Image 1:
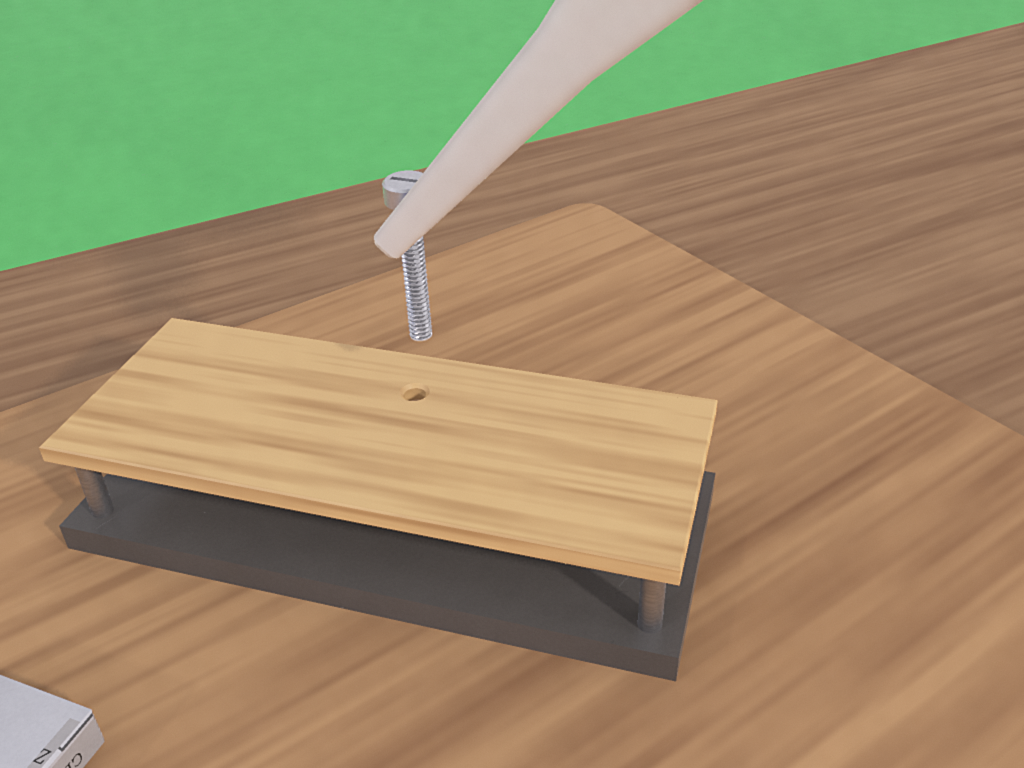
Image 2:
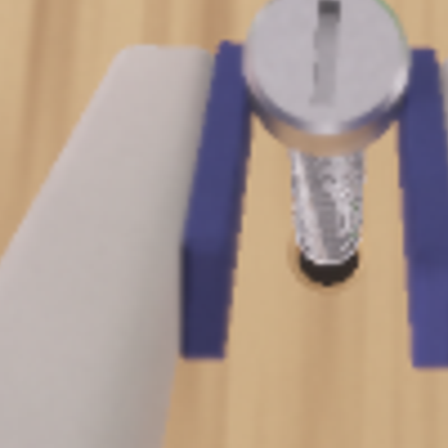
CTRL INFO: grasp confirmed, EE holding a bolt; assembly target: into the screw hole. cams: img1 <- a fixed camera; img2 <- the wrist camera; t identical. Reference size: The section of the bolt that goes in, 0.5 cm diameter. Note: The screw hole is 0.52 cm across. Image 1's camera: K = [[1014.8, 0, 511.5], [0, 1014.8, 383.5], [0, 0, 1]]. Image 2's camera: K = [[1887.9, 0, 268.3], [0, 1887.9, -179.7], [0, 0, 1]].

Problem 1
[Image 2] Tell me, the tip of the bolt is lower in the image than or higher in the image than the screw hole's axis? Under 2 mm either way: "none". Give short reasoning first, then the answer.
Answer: Leading end at (328, 233), screw hole at (328, 251)
Gap along the axis ≈ 16.1 mm
Pushed straight in, it lands at (327, 287)
Its miss has a component of 36.0 px toward the bottom of the picture
Scale that way ≈ 12.1 px/mm
Offset = 36.0 / 12.1 = 3.0 mm
=> lower
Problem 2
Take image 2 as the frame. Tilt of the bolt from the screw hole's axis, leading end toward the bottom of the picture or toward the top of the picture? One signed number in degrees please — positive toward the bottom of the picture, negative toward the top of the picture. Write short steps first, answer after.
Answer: Leading end at (328, 233)
30 mm back along its center line: (326, 95)
If it were straight, that would be at (331, 95)
The difference has a component of 0.4 px toward the bottom of the picture
At about 15.78 px/mm, that's 0.4 / 15.78 = 0.0 mm
Its top leans asin(0.0 / 30) = 0° that way
=> 0
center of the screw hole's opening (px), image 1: (414, 391)
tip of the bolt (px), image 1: (421, 335)
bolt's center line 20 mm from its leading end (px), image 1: (413, 256)
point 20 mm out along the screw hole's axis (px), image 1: (407, 318)
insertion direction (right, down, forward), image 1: [0.03, 0.80, 0.59]
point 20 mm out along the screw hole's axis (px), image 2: (330, 178)
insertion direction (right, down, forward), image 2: [0.02, 0.47, 0.88]
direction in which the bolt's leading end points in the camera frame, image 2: [0.03, 0.47, 0.88]
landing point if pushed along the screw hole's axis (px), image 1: (426, 394)
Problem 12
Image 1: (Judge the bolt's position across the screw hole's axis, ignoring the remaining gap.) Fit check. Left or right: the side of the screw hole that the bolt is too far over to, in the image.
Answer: Right
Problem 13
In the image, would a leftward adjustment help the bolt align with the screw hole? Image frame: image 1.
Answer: Yes
